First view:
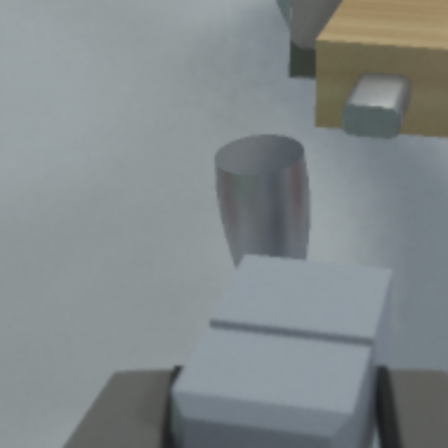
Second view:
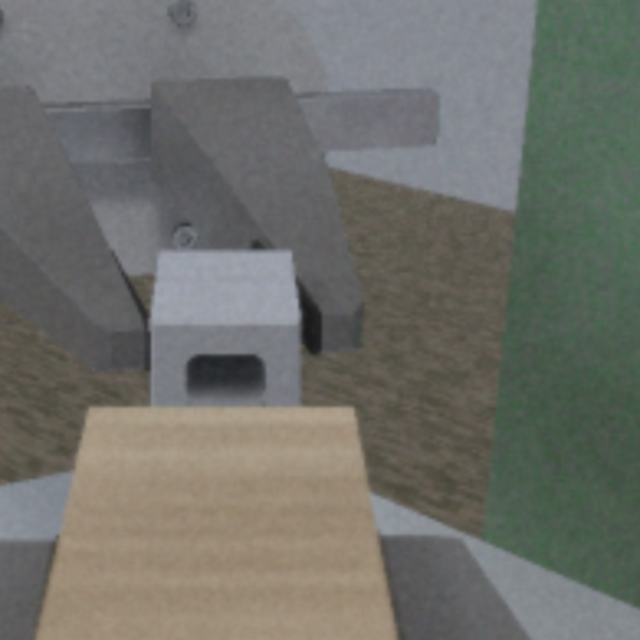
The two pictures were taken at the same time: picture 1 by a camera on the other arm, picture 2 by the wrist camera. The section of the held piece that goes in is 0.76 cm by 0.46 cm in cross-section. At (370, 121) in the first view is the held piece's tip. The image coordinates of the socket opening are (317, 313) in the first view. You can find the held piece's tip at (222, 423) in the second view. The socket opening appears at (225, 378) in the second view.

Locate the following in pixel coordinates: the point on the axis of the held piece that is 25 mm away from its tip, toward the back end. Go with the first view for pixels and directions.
(396, 62)
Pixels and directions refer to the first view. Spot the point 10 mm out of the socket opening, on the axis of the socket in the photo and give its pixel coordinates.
(334, 268)
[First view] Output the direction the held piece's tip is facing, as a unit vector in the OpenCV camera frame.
[-0.20, 0.29, -0.93]
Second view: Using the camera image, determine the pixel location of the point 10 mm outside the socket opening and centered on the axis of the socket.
(225, 415)
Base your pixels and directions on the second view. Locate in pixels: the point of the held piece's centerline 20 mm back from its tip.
(220, 532)
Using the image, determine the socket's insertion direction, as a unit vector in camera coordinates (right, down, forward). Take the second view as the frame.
[-0.04, -0.20, 0.98]
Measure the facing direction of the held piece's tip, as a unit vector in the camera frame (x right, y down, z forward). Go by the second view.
[-0.04, -0.20, 0.98]
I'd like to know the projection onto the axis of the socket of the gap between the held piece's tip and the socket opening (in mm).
33.8
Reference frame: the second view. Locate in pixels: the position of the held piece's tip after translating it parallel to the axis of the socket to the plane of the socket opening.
(222, 296)
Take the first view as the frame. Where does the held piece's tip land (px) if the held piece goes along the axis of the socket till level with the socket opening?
(321, 237)
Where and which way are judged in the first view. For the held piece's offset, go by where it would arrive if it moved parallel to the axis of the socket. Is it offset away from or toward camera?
Toward
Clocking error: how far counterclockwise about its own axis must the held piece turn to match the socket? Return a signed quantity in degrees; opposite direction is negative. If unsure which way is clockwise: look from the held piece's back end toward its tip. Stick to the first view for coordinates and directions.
0.0
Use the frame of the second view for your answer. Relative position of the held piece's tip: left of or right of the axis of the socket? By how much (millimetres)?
0.3 mm left
